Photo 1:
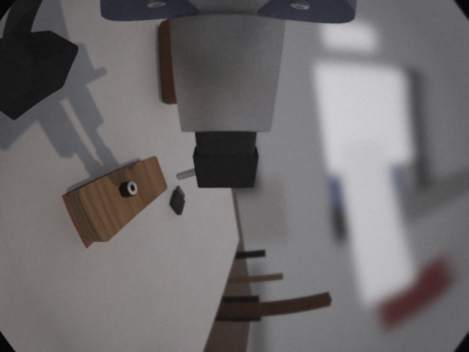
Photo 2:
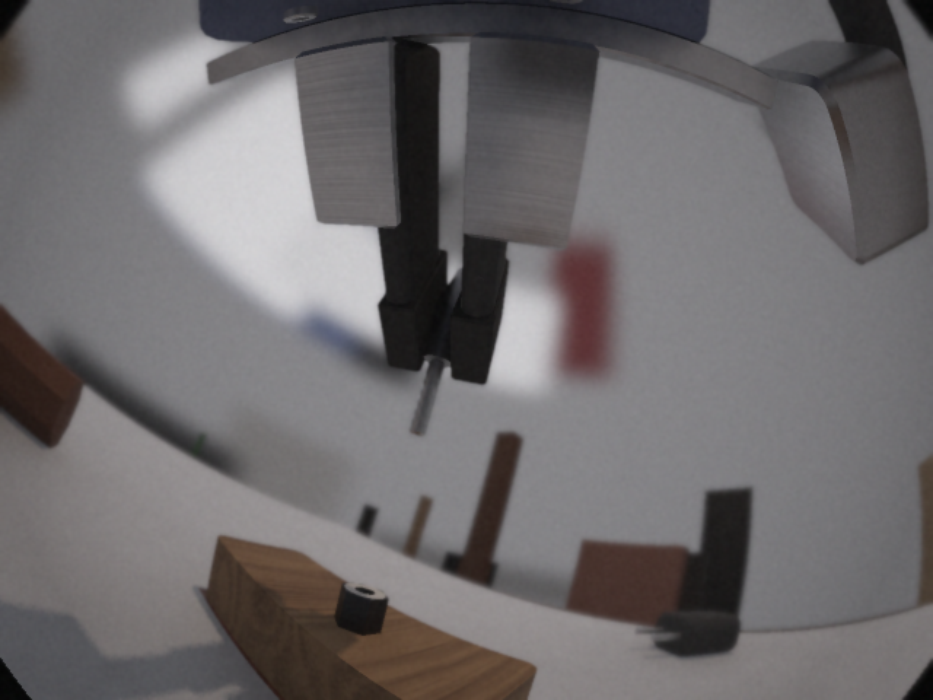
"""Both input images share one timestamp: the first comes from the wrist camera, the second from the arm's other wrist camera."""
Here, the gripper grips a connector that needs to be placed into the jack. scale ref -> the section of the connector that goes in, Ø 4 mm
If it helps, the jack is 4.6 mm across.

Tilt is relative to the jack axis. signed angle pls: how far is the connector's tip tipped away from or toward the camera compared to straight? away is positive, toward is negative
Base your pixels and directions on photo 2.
+3°
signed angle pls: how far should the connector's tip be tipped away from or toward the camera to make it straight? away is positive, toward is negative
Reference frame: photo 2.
-3°
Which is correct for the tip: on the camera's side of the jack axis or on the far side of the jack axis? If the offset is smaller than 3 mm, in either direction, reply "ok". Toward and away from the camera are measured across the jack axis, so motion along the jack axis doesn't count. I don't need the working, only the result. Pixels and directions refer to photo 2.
ok
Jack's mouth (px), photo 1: [132, 187]
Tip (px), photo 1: [177, 176]
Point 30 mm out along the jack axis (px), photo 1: [168, 177]
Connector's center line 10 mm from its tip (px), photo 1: [193, 172]
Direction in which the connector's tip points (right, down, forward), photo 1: [-0.94, 0.25, 0.23]
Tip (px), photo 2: [416, 435]
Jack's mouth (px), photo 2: [365, 590]
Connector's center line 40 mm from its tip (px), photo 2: [460, 285]
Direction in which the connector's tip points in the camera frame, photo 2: [-0.24, 0.89, -0.38]
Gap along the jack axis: 37.2 mm
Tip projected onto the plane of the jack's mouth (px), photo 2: [374, 594]
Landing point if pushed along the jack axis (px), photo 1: [131, 190]
